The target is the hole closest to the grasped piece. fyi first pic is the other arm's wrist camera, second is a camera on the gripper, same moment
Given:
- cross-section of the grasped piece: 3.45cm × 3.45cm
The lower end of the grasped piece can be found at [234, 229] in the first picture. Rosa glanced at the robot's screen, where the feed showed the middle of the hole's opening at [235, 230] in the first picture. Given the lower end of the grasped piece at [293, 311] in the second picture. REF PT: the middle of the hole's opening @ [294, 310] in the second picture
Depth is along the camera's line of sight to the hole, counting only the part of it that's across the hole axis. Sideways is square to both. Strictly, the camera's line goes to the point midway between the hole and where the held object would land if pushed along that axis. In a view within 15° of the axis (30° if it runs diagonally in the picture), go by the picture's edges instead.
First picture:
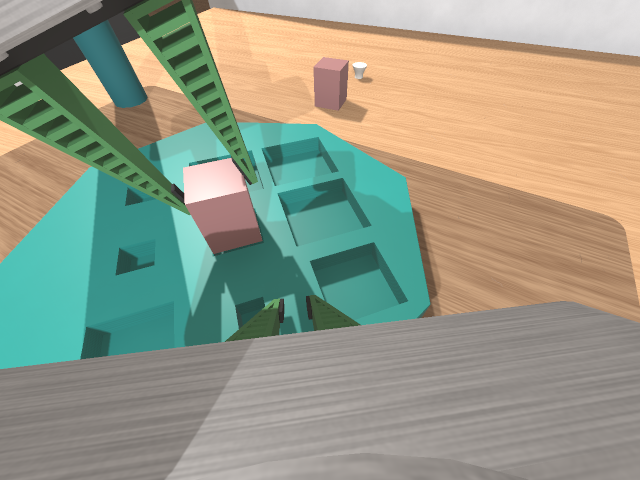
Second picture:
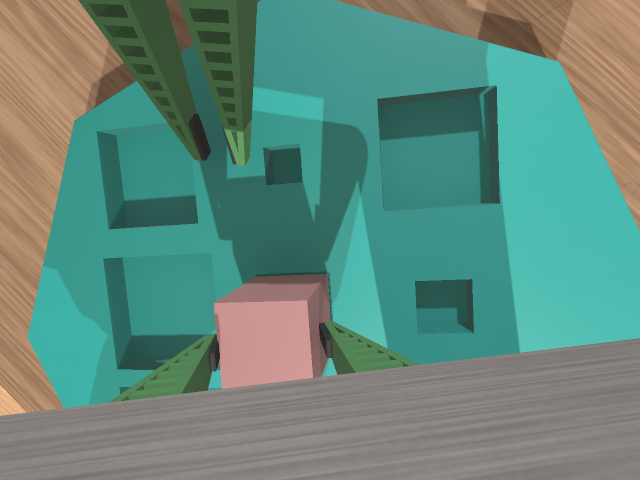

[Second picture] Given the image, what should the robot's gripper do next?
It's lined up and straight, so slide it straight in.
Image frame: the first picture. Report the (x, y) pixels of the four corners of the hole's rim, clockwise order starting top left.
[209, 220], [254, 209], [263, 242], [213, 255]
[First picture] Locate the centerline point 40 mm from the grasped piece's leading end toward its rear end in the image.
[218, 188]
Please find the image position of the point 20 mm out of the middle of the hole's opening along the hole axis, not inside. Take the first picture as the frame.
[227, 212]
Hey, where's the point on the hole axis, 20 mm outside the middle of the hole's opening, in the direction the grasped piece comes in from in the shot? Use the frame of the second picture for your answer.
[283, 323]
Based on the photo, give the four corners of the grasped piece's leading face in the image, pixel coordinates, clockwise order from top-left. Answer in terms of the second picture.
[255, 276], [327, 273], [332, 346], [261, 346]
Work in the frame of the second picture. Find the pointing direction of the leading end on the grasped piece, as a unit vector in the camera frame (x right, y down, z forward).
[0.17, -0.11, 0.98]
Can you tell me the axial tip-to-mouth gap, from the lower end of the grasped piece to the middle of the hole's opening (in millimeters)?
1 mm
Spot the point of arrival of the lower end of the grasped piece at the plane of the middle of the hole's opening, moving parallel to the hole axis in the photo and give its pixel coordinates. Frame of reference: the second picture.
[294, 310]
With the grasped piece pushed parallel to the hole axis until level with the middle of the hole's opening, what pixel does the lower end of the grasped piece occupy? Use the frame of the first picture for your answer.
[235, 230]
